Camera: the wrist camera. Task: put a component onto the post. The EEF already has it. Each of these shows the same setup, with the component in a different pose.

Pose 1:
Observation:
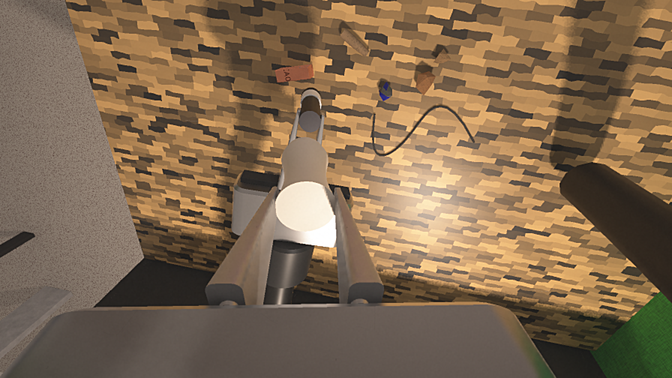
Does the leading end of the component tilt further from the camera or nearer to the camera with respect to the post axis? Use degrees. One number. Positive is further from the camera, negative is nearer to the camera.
0.0

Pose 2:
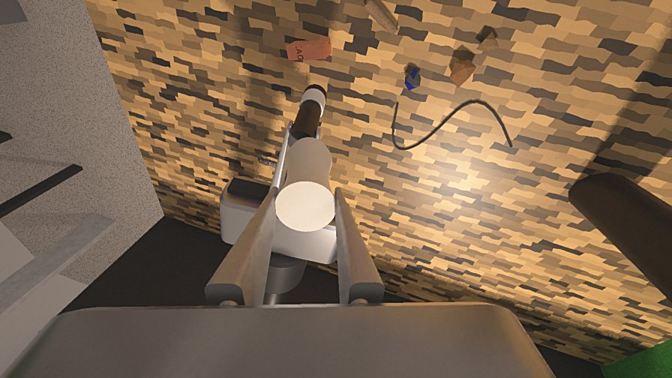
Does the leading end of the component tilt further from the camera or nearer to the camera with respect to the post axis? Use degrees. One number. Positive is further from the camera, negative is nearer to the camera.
11.2

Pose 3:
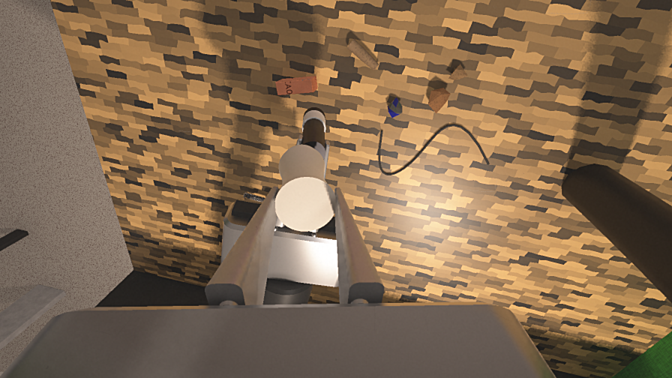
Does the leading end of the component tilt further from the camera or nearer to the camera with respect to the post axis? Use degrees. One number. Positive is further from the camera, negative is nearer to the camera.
7.0

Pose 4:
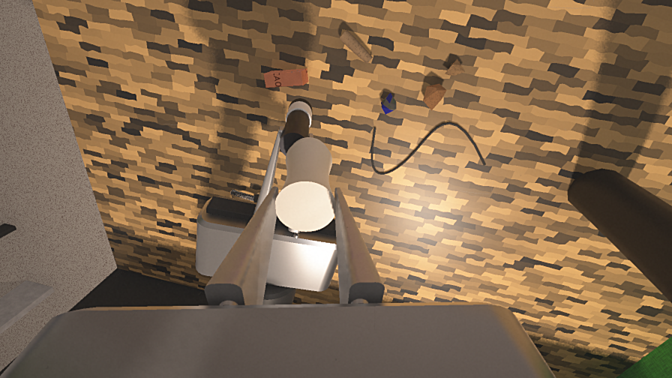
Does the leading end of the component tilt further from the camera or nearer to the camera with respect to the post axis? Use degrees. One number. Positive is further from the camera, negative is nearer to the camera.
0.0

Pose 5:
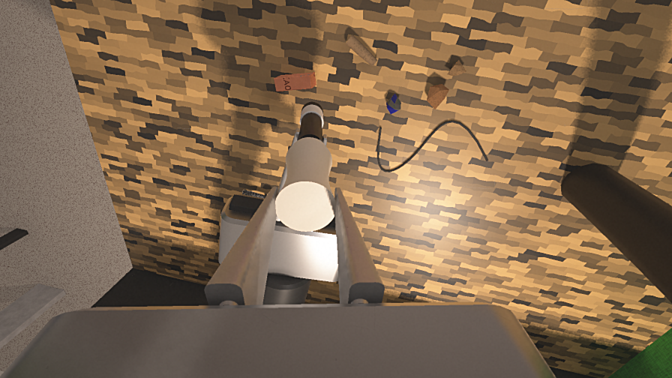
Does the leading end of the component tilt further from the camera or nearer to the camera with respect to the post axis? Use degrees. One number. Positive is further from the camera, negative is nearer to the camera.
0.0

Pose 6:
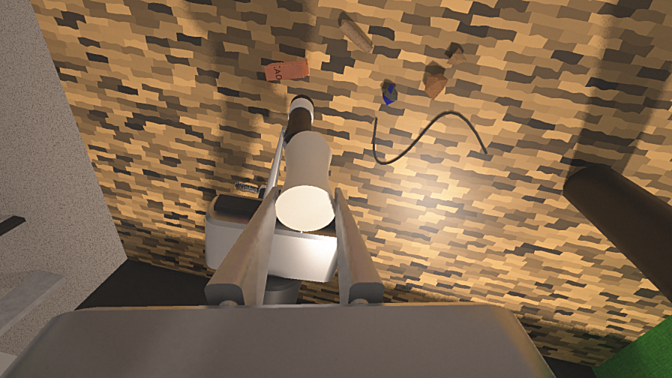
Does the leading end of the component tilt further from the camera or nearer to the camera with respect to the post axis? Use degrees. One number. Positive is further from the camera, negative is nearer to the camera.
-3.1

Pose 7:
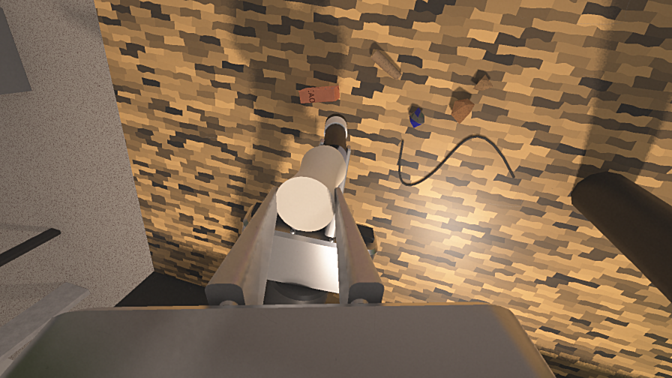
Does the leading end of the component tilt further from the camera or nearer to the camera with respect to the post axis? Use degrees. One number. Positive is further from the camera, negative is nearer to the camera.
3.7

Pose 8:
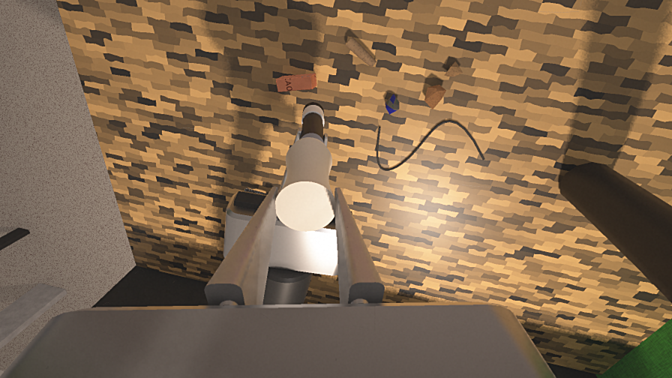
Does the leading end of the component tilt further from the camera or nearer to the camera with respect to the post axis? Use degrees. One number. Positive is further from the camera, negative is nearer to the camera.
0.0
